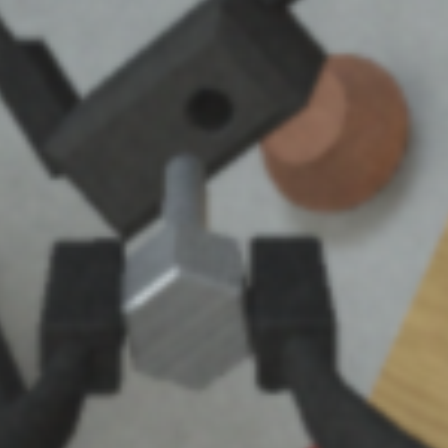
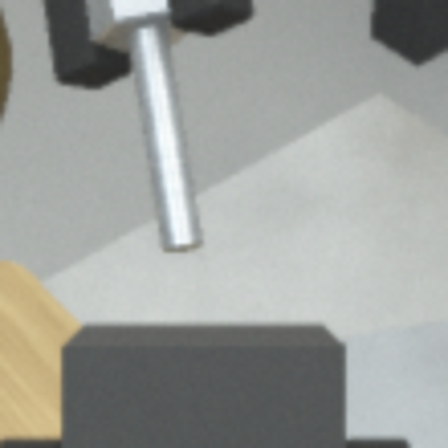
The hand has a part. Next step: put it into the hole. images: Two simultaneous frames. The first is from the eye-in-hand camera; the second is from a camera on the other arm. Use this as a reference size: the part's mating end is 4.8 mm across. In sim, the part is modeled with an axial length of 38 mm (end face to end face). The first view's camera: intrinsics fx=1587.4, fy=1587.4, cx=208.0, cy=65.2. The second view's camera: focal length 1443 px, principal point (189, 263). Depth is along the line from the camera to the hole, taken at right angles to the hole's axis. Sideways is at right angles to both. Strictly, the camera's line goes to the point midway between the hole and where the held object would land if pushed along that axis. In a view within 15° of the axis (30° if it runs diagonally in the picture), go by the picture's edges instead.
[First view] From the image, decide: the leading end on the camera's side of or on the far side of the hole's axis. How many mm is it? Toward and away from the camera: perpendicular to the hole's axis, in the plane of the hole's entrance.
4.5 mm to the far side
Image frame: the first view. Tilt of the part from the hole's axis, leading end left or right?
left
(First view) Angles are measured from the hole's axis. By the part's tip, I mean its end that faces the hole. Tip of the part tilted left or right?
Left
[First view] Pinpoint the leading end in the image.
(185, 174)
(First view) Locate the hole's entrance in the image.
(210, 112)
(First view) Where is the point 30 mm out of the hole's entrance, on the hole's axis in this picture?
(151, 214)
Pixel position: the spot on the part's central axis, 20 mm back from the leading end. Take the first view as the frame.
(186, 250)
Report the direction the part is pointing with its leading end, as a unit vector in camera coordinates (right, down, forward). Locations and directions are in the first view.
[-0.02, -0.33, 0.94]
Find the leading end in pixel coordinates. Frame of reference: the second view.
(182, 248)
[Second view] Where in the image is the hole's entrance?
(148, 323)
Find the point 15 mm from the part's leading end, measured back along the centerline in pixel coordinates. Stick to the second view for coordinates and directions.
(162, 123)
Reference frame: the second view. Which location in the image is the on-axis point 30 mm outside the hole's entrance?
(148, 59)
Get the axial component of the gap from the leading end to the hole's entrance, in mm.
8.6
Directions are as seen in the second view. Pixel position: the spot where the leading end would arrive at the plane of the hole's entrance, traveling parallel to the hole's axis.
(182, 323)
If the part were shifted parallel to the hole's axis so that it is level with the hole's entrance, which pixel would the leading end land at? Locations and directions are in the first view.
(200, 146)
